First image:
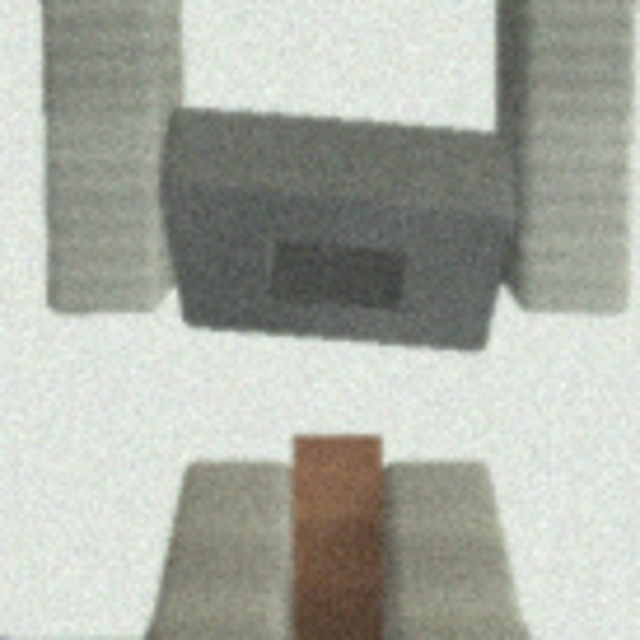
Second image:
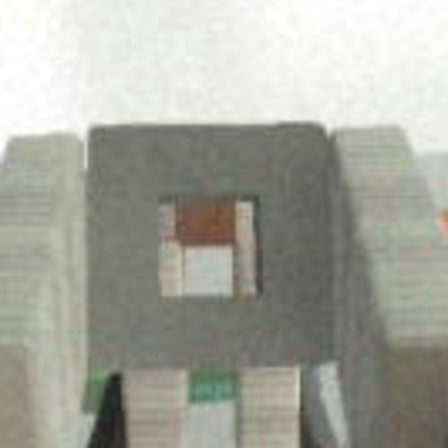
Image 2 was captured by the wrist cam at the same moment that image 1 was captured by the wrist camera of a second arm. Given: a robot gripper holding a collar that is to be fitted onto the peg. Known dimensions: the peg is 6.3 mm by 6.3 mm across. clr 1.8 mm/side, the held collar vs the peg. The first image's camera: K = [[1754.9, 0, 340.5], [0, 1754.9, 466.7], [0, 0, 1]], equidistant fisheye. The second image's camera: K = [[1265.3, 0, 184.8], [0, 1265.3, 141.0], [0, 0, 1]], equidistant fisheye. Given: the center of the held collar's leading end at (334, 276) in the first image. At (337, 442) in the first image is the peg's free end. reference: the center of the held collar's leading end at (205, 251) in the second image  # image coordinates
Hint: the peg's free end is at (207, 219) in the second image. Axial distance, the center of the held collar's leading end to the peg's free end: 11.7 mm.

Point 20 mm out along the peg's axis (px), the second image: (207, 233)
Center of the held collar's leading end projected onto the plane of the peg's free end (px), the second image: (205, 241)

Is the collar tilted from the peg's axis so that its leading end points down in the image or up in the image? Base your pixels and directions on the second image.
Down

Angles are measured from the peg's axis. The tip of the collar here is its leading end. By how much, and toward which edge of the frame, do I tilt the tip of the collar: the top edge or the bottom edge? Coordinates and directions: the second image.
12° toward the top edge
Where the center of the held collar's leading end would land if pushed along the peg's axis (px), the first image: (334, 436)
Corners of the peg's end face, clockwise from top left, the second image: (178, 191), (235, 190), (236, 247), (179, 248)

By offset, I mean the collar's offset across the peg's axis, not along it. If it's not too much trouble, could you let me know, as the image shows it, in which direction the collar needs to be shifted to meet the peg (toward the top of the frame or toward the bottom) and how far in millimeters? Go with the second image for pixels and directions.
Toward the top of the frame, 2.5 mm

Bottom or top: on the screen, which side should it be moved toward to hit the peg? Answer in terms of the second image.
top

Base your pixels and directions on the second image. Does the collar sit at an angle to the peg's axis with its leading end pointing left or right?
Left

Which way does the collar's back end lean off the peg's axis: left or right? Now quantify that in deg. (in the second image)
Right, 5°

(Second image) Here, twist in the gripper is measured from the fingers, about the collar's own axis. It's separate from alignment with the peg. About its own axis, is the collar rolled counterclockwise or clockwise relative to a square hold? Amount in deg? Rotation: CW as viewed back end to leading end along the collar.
Counterclockwise, 1°
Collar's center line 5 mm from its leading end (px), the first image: (341, 215)
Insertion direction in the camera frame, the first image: [0.00, 0.99, -0.13]
